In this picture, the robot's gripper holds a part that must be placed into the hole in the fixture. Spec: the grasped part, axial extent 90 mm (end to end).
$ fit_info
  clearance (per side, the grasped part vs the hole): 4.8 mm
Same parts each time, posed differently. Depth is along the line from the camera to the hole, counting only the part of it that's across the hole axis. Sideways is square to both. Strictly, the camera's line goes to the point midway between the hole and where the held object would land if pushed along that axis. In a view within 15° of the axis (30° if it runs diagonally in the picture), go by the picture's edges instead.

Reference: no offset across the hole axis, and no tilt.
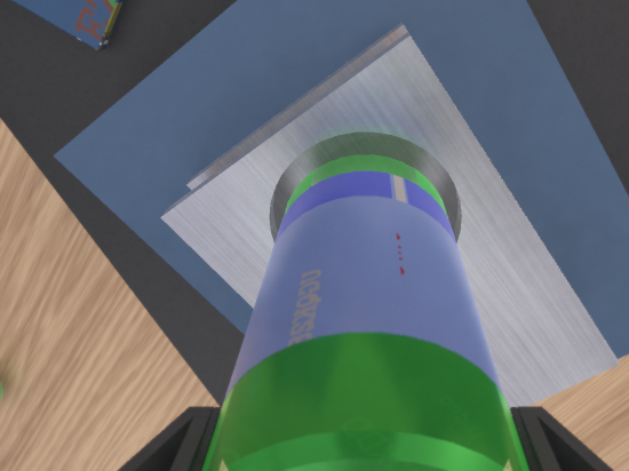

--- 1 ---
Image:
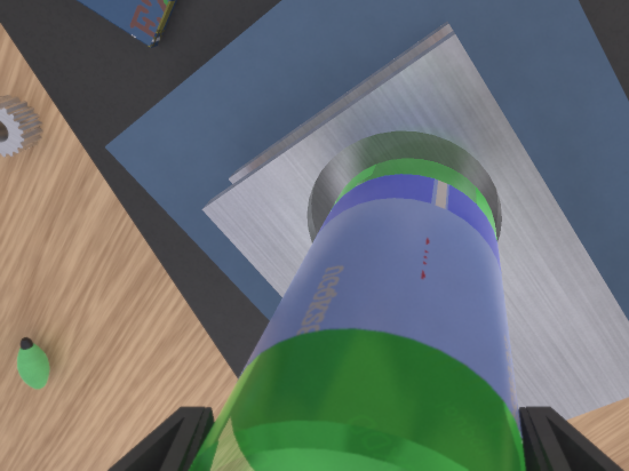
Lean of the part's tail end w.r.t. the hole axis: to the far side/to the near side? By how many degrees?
0°
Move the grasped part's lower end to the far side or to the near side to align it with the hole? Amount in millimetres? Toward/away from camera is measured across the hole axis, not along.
Near side, 1.6 mm
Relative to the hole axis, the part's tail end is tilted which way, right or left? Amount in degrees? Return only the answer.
Left, 5°
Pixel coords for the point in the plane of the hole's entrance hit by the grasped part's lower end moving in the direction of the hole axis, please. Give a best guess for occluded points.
(411, 229)
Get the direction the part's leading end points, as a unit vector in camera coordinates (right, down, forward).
[0.18, -0.43, 0.88]
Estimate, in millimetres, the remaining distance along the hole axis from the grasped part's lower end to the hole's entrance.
2.1 mm

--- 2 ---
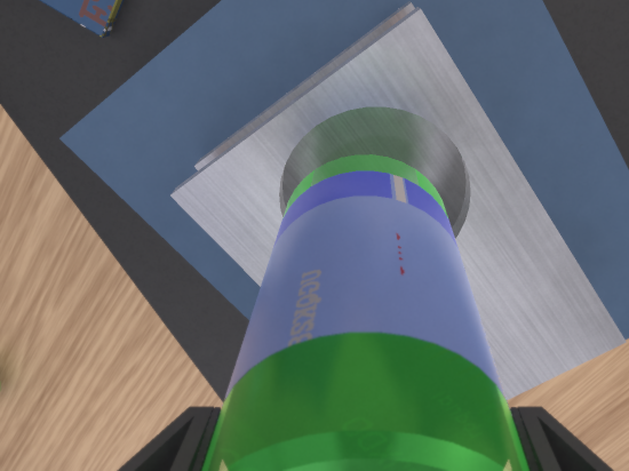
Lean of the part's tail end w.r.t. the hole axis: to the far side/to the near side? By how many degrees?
Far side, 1°
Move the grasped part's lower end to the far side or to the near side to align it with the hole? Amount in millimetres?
Near side, 5.8 mm
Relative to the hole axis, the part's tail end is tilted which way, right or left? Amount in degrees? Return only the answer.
Left, 1°
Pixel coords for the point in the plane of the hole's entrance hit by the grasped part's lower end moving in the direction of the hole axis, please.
(365, 218)
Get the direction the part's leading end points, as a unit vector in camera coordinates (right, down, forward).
[0.00, -0.45, 0.89]
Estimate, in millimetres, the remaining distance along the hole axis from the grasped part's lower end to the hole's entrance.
6.2 mm

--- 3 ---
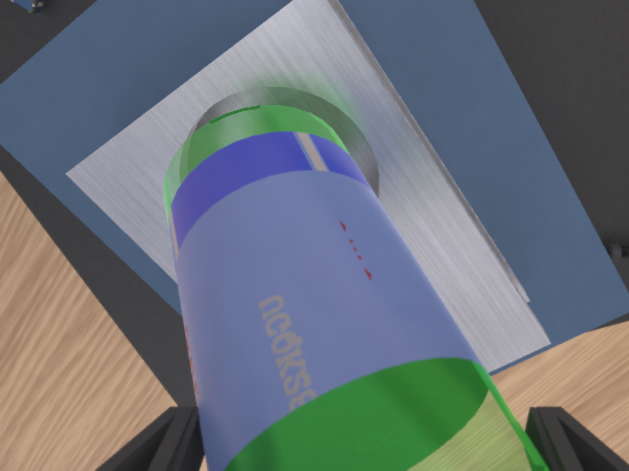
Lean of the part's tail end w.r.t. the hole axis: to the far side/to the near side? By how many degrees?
Far side, 5°
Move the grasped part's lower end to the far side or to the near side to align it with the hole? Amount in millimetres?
Far side, 3.9 mm
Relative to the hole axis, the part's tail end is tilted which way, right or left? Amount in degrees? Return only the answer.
Right, 27°
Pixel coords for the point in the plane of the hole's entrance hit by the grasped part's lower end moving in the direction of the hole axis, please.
(267, 167)
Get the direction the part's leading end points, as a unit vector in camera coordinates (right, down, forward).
[-0.38, -0.64, 0.67]
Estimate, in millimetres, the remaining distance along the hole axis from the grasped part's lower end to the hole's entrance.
10.3 mm

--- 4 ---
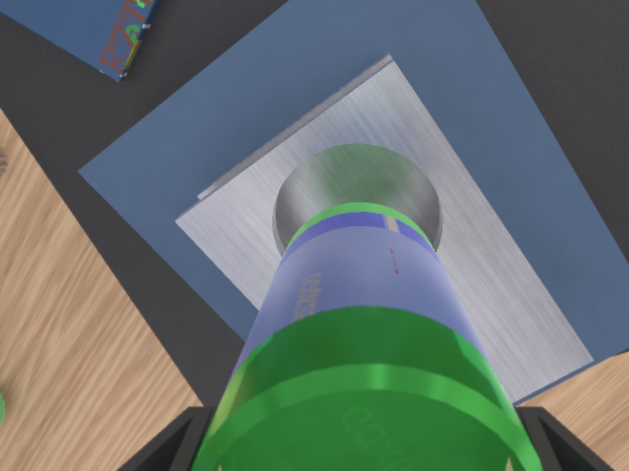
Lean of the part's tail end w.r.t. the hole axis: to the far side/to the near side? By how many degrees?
Near side, 8°
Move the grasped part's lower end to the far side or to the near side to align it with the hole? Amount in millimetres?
Near side, 8.0 mm
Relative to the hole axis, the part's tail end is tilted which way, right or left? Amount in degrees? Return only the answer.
Right, 1°
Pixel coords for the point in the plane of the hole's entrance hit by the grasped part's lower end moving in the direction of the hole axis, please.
(359, 248)
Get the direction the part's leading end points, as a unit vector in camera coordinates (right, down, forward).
[-0.02, -0.23, 0.97]
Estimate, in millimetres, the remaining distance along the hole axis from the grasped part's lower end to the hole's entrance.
19.2 mm

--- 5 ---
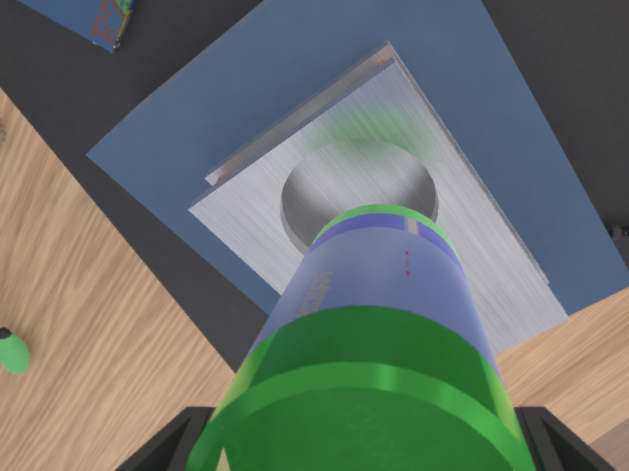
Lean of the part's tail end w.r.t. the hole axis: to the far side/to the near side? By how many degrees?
Near side, 19°
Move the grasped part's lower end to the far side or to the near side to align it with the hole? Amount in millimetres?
Near side, 3.2 mm
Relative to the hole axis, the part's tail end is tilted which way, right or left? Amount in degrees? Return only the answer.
Left, 5°
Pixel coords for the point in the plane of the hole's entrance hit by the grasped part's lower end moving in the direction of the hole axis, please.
(375, 218)
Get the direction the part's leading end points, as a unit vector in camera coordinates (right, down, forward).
[0.07, -0.22, 0.97]
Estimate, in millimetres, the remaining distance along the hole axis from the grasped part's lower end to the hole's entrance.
33.9 mm

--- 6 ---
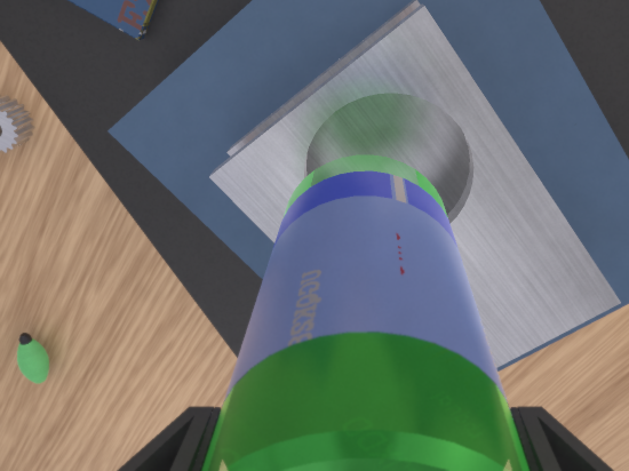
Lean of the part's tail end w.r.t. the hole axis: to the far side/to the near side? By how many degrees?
0°
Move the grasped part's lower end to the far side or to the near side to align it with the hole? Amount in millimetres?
Near side, 4.3 mm
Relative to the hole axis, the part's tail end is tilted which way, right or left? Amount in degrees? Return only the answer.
0°
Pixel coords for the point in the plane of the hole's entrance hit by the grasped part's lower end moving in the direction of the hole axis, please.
(365, 190)
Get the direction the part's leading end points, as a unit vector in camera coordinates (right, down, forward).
[0.00, -0.45, 0.89]
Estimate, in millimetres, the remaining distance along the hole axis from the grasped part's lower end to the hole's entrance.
26.6 mm

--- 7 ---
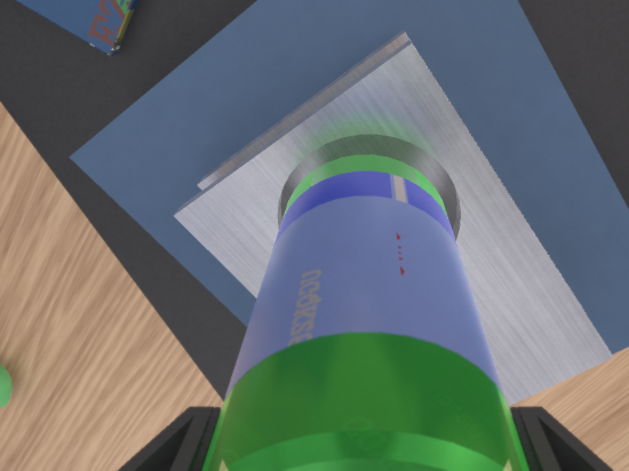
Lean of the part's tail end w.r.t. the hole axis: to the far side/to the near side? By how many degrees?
0°
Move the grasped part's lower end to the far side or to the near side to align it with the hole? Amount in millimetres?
Far side, 2.8 mm
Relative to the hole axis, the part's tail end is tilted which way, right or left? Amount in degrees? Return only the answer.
0°
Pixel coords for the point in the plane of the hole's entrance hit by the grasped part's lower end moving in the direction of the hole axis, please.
(365, 214)
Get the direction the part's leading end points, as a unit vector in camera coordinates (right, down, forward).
[0.00, -0.45, 0.89]
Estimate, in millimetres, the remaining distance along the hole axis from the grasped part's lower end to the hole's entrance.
8.9 mm
